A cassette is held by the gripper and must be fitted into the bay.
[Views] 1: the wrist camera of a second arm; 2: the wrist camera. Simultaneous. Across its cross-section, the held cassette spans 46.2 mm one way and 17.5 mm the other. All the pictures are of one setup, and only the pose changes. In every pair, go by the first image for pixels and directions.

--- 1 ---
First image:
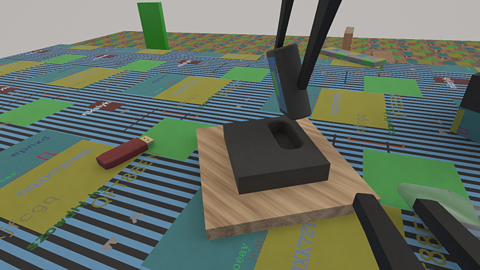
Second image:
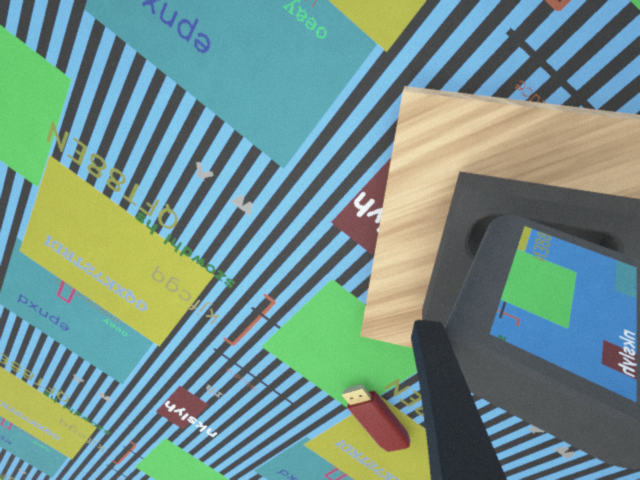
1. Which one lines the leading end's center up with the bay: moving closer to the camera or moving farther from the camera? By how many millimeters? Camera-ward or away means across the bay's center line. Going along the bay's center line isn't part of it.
closer, 2.7 mm
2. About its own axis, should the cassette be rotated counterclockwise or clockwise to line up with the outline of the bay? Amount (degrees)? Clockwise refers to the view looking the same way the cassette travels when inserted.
counterclockwise, 4.2°
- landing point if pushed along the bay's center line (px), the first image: (293, 132)
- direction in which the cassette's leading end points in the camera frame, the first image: [0.27, 0.93, 0.26]

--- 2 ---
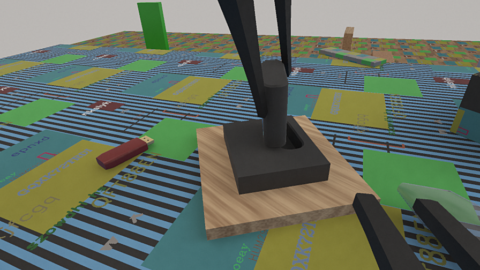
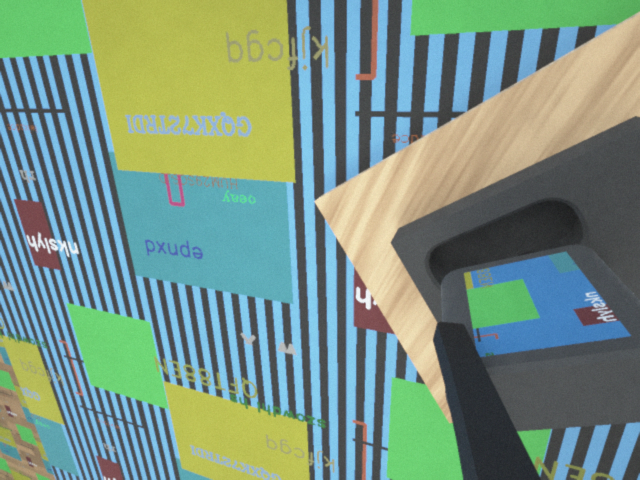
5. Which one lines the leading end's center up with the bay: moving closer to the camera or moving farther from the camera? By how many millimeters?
farther, 3.6 mm
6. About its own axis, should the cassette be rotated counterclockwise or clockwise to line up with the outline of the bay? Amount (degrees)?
counterclockwise, 12.6°
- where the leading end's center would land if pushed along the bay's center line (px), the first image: (273, 135)
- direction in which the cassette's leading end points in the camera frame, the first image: [0.07, 0.80, 0.59]

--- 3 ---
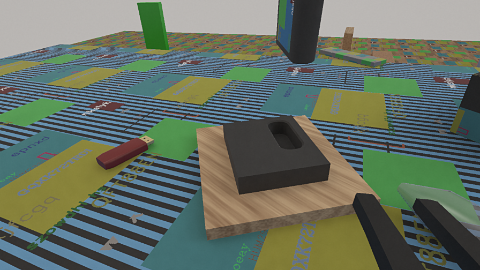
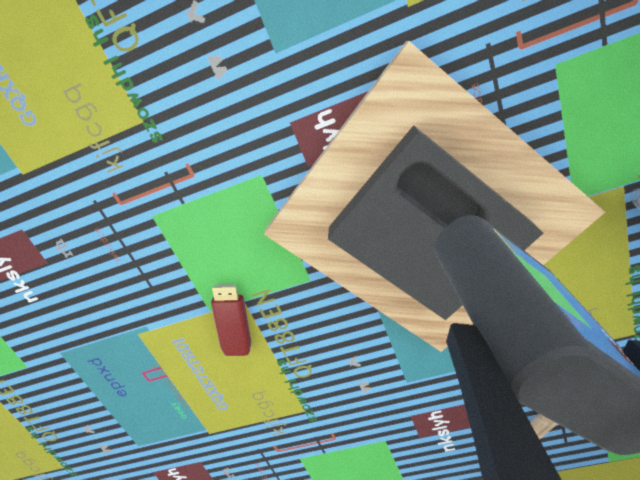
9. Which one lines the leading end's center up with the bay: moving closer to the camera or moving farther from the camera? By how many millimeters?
closer, 3.9 mm
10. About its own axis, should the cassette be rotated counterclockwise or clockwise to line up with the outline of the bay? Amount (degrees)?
counterclockwise, 0.6°
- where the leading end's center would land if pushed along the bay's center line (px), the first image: (289, 131)
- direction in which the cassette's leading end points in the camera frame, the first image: [0.02, 0.78, 0.62]

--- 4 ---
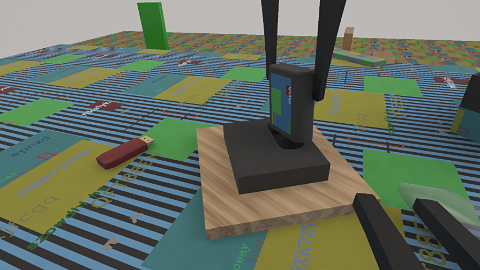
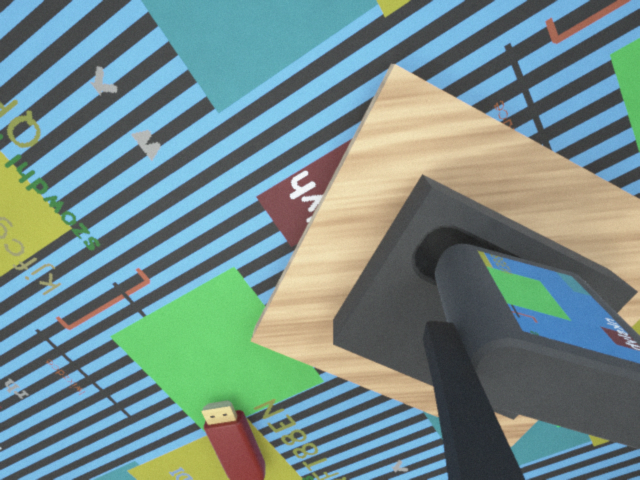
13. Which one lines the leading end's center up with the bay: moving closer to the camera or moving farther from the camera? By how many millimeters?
farther, 4.5 mm
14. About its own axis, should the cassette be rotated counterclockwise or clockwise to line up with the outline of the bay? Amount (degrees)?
clockwise, 13.0°
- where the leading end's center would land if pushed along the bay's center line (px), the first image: (289, 136)
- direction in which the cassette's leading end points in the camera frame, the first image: [0.06, 0.92, 0.40]

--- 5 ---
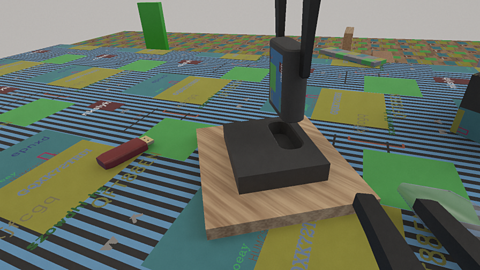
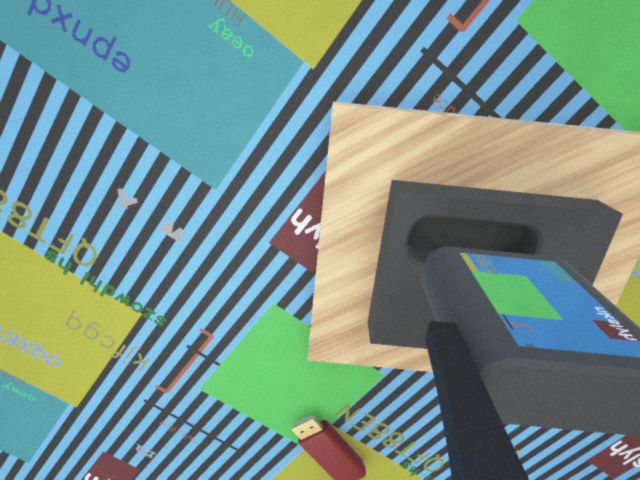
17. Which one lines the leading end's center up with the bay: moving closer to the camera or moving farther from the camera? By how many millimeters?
0.0 mm
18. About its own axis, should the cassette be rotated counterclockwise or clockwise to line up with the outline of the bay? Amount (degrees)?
0.0°
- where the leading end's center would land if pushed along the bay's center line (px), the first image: (284, 133)
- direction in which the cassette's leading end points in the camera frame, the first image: [0.04, 0.86, 0.50]
